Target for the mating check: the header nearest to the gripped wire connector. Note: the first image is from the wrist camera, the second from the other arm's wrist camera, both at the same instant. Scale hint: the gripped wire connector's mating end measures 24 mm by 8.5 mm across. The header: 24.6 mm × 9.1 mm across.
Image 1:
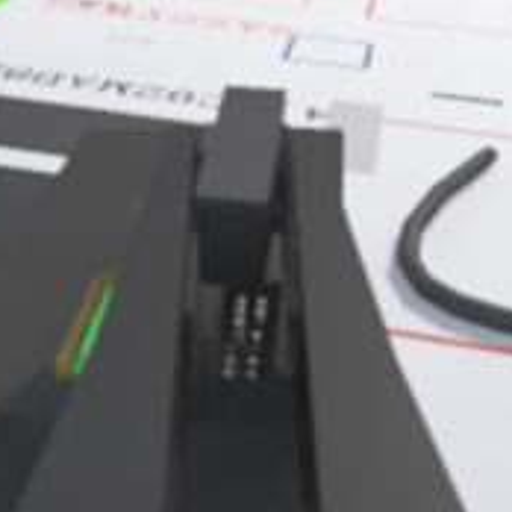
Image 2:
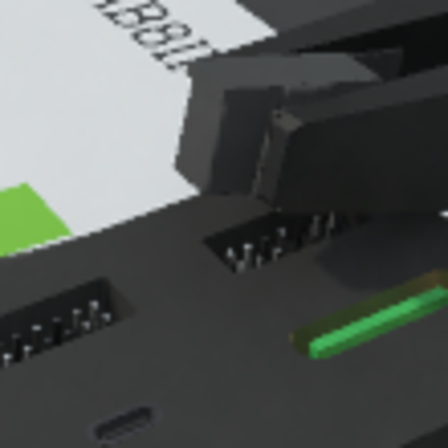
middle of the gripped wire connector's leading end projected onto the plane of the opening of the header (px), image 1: [246, 302]
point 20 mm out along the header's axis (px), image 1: [239, 193]
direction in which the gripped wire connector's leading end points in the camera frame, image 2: [-0.19, 0.87, 0.46]
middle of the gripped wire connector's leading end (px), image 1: [243, 228]
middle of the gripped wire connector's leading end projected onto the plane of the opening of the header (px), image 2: [256, 244]
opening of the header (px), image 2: [289, 229]
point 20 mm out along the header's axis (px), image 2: [299, 111]
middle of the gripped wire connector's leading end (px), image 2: [261, 176]
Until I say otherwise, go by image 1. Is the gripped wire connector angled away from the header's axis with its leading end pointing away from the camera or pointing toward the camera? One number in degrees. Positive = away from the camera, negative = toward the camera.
14.3
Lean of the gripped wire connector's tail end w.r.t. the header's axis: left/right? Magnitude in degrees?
2.0 deg right
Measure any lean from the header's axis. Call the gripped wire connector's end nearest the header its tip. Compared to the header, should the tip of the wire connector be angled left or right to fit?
Right.
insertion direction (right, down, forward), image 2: [-0.03, 0.78, 0.63]
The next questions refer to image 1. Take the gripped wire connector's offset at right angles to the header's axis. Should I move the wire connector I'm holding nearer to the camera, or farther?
I should move it nearer.
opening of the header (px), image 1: [245, 325]
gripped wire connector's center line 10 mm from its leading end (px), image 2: [277, 108]
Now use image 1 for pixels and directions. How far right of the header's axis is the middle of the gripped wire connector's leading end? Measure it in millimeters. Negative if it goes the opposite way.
0.3
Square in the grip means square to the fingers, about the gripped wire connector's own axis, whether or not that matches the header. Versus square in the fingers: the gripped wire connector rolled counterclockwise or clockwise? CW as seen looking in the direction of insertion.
clockwise
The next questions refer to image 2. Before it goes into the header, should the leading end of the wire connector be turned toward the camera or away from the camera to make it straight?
away
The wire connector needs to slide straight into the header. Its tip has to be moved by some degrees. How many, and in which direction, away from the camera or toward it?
11.6 degrees, away from the camera.
